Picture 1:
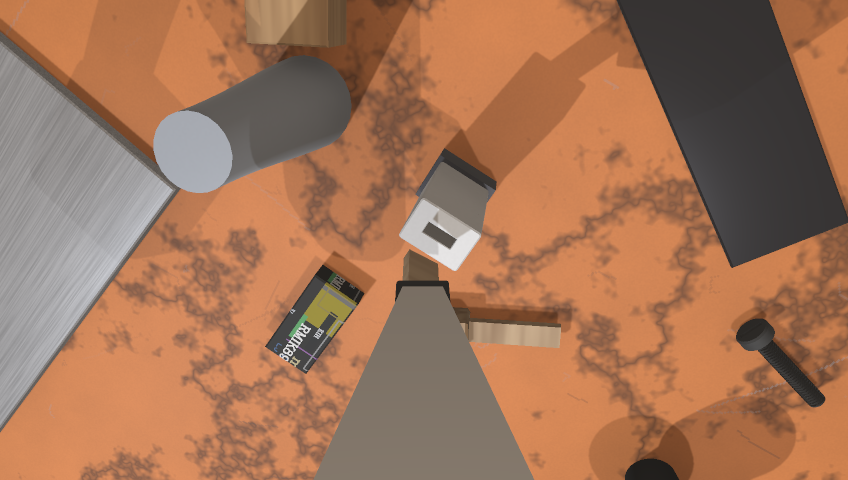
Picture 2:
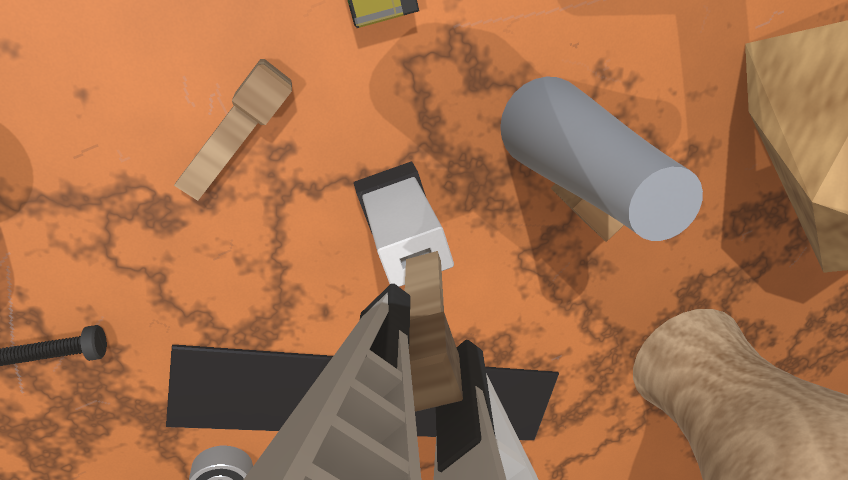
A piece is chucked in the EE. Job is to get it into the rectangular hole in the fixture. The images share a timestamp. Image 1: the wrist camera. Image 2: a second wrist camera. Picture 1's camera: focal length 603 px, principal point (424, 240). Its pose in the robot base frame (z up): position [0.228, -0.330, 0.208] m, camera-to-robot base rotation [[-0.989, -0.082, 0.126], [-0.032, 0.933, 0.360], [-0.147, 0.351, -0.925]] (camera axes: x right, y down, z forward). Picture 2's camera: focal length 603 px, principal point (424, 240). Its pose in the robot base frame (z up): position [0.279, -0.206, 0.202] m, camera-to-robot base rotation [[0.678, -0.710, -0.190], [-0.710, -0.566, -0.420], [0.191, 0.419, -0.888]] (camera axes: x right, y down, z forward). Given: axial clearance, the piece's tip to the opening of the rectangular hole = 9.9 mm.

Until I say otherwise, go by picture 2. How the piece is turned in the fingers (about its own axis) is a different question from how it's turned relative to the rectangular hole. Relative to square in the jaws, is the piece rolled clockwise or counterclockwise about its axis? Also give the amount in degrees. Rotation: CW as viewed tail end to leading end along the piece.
clockwise, 31°
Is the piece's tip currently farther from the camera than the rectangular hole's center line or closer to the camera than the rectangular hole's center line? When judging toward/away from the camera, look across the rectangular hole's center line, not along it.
closer
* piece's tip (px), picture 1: (420, 260)
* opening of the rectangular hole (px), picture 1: (439, 235)
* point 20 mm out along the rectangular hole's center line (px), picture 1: (428, 265)
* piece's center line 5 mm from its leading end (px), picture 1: (420, 271)
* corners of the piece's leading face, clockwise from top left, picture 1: (409, 249), (438, 263), (432, 272), (403, 258)
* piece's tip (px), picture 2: (423, 259)
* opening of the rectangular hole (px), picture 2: (416, 258)
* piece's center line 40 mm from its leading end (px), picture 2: (424, 364)
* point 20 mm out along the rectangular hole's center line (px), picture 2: (432, 296)
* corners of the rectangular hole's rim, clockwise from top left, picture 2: (399, 259), (430, 248), (433, 258), (403, 269)
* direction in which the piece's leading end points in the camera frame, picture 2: [0.00, -0.46, 0.89]
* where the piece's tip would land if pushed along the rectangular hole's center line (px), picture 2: (416, 242)
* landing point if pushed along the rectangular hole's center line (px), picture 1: (426, 246)
